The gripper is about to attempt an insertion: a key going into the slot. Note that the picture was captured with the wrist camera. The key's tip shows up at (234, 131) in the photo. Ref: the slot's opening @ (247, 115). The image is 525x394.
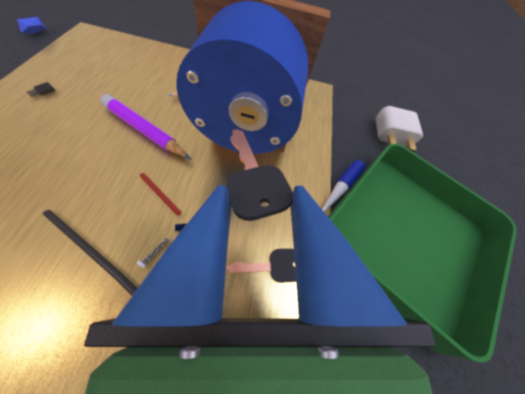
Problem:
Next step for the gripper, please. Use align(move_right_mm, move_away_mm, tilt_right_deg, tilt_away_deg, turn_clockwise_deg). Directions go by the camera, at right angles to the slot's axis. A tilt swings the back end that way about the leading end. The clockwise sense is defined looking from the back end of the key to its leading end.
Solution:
align(4.0, -0.3, -23, 20, 10)
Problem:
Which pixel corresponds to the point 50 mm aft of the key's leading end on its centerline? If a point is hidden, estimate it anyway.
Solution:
(263, 201)
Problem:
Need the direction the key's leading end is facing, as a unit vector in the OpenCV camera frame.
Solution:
[-0.31, -0.73, 0.61]
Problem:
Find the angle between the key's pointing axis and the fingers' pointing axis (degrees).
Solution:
23.2°
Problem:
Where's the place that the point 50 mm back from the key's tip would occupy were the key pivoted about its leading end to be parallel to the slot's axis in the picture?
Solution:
(204, 214)
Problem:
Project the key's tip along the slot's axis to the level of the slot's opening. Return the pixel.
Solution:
(241, 113)
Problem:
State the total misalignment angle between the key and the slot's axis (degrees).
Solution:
30.1°
